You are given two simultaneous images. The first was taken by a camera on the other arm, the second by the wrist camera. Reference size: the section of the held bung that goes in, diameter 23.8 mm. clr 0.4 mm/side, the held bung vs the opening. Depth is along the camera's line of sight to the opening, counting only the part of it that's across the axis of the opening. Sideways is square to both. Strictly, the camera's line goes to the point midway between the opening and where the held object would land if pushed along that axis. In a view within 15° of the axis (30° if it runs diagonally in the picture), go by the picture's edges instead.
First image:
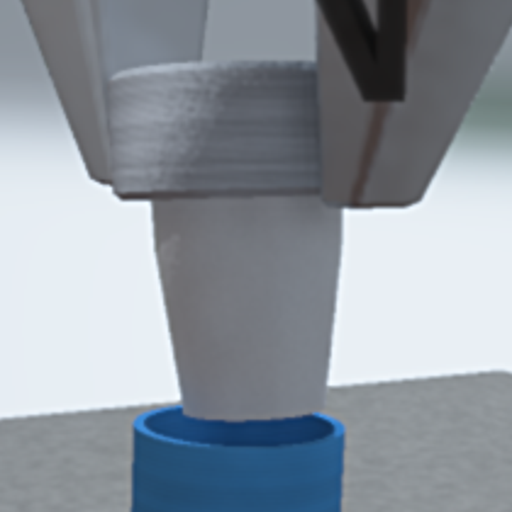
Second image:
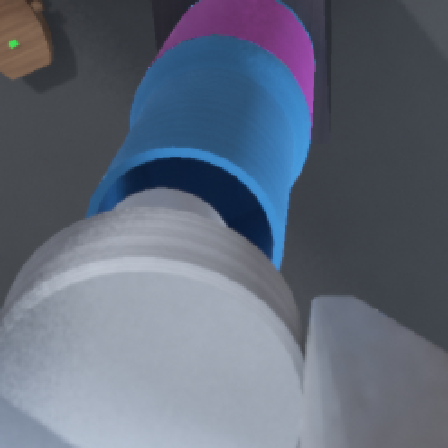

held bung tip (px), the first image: [254, 409]
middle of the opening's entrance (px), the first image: [240, 424]
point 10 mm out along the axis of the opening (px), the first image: [243, 348]
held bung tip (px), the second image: [165, 252]
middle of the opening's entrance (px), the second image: [183, 244]
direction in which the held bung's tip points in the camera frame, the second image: [-0.11, -0.51, 0.85]
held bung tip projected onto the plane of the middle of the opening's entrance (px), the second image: [168, 246]
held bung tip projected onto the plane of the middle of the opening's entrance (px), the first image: [254, 426]

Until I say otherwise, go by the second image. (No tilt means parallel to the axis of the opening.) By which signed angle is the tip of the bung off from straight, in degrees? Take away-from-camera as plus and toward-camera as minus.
+2°

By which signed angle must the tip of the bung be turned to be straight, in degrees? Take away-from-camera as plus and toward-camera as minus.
-2°

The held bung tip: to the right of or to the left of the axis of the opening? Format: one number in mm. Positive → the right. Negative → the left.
-1.9

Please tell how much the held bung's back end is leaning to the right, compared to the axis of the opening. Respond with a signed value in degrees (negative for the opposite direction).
5

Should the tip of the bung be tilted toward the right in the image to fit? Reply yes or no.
yes

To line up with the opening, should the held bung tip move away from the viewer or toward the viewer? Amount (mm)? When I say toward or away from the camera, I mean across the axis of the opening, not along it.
toward, 1.1 mm

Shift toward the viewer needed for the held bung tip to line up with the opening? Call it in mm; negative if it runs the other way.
1.1

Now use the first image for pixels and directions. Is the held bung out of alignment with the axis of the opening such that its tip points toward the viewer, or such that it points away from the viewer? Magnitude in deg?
toward, 4°

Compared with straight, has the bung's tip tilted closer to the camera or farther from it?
Closer to the camera.
